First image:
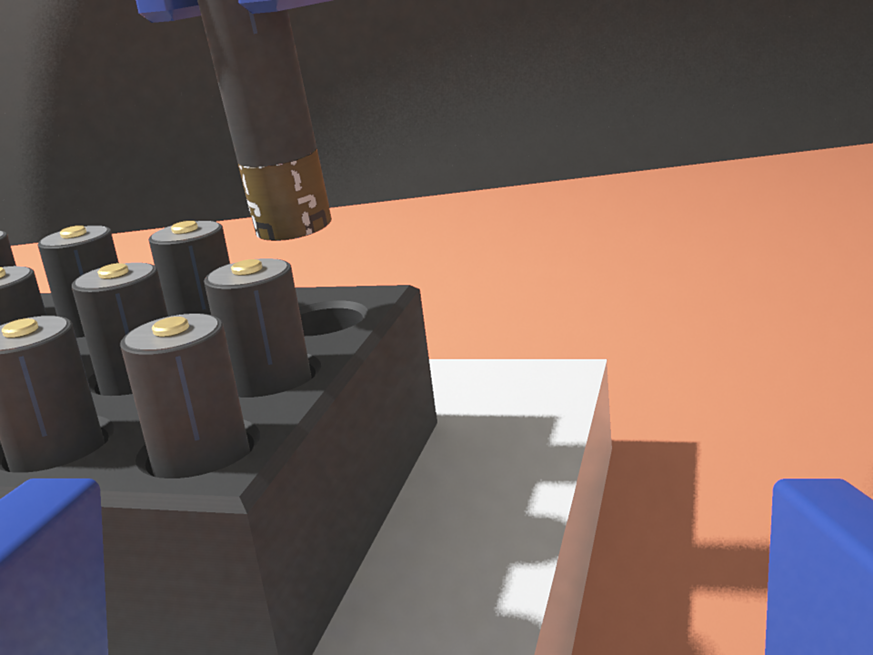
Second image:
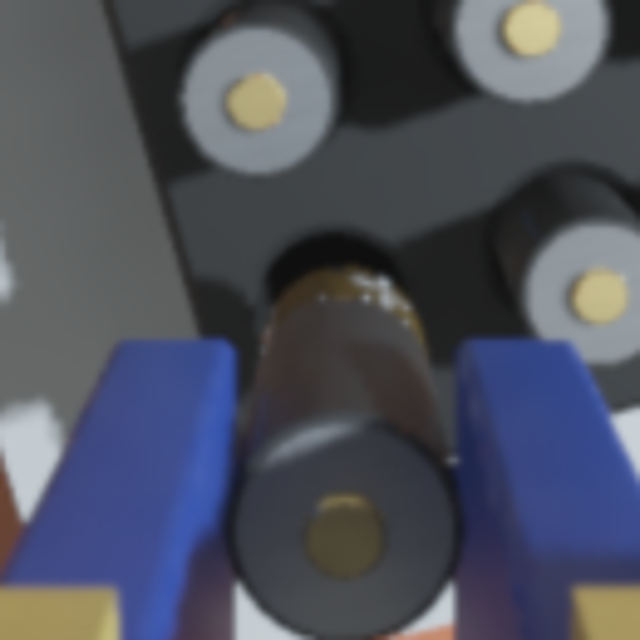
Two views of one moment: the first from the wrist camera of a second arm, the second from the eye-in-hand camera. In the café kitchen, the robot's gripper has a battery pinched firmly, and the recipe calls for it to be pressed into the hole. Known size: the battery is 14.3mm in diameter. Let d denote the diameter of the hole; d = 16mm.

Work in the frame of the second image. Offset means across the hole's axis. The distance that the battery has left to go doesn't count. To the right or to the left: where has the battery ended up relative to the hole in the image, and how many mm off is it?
To the right, 1.0 mm
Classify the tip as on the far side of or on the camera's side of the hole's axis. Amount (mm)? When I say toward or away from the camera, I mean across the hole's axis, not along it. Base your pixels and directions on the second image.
1.9 mm to the camera's side
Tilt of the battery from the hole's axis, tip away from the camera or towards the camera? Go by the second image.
Away
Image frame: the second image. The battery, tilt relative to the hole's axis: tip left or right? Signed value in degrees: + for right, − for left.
0
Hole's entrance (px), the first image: (321, 317)
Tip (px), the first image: (294, 227)
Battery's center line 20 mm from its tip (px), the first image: (269, 121)
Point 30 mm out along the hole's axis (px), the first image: (294, 165)
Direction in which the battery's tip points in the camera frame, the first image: [0.15, 0.89, 0.42]
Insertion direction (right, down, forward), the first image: [0.12, 0.92, 0.37]
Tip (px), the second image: (343, 344)
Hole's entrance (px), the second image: (332, 310)
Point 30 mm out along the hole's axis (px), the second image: (330, 406)
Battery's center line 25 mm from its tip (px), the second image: (343, 418)
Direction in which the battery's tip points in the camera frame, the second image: [0.00, -0.06, 1.00]
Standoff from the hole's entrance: 18.6 mm
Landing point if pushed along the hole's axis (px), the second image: (343, 291)
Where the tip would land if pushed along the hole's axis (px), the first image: (310, 320)
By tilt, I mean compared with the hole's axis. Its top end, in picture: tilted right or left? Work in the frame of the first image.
left
